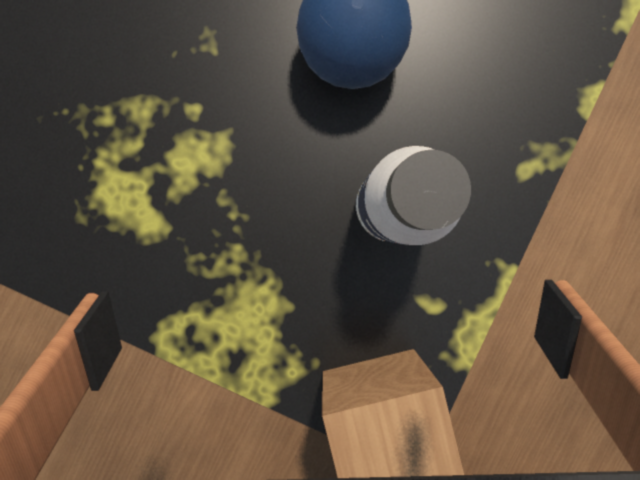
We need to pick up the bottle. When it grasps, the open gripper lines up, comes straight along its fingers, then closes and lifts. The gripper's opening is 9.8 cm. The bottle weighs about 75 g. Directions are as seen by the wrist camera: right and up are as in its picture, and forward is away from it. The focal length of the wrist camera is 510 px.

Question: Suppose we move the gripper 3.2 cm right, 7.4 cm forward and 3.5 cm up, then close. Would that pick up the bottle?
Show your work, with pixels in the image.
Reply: Open fingertips: (279, 197) and (540, 189)
Their height above the table: 8.2 cm
Way in: clear.
The fingers overlap it by 1.9 cm from their tips.
Width at the pads: 2.8 cm
Once gripped, the pads press on it head-on.
Weight: about 75 g
Center of mass: (406, 199)
The pads can hold that.
Answer: Yes.

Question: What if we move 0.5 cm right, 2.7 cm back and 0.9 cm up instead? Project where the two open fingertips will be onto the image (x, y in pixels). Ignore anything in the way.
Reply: (83, 293) and (631, 278)

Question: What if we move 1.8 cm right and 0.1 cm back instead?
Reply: (194, 320) and (619, 308)

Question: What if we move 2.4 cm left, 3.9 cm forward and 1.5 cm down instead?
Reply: (89, 350) and (406, 341)

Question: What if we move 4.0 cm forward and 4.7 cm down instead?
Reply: (167, 449) and (482, 441)

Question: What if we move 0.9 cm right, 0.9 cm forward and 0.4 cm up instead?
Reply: (167, 300) and (560, 289)

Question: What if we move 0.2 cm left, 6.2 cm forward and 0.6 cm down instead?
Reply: (178, 310) and (456, 302)

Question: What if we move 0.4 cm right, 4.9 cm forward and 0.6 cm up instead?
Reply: (186, 279) and (485, 271)
